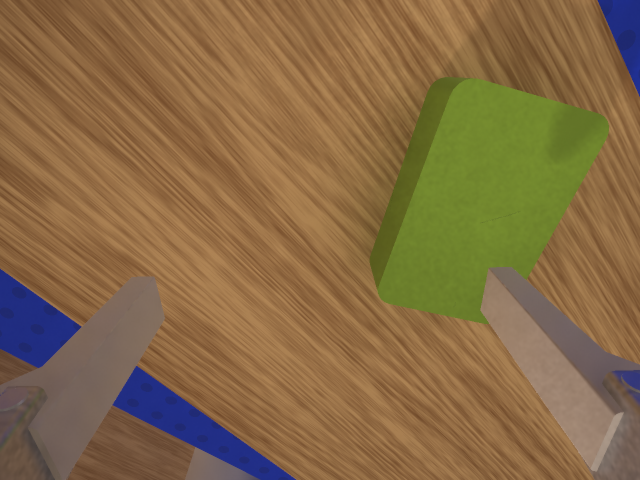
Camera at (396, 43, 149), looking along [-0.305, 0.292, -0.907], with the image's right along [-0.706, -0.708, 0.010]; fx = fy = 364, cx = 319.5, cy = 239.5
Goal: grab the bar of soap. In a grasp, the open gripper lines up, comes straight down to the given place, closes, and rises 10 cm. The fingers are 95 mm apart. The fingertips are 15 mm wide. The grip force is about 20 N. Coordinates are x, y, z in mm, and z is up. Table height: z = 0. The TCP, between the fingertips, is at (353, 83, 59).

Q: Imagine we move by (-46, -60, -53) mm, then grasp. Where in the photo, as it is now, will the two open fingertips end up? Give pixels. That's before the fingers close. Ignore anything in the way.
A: (386, 206) and (615, 200)

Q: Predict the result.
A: It's held firmly, and lifts cleanly.

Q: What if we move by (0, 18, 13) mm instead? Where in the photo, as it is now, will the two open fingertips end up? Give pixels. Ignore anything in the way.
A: (104, 364) and (450, 355)

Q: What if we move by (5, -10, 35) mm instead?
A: (101, 353) and (588, 340)
